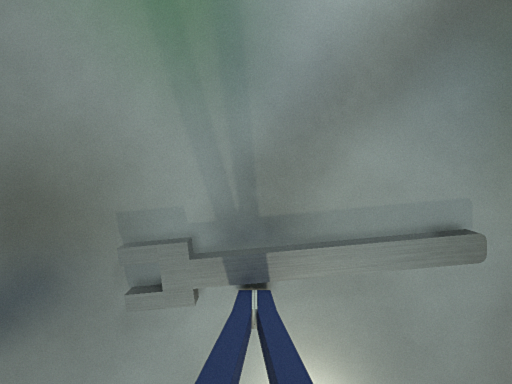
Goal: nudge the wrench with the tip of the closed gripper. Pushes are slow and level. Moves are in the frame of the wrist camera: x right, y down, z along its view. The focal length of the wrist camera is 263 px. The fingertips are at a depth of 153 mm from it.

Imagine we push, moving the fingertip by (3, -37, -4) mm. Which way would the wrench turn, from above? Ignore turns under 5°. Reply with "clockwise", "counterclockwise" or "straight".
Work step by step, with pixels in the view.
The push goes from (254, 299) to (260, 237).
In the view, it goes mostly up.
The center of mass is at (285, 262).
The push's line passes left of the center of mass.
Pushing up, left of the center of mass, turns it clockwise.
Answer: clockwise

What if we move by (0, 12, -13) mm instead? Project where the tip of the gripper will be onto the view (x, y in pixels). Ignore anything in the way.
(254, 331)
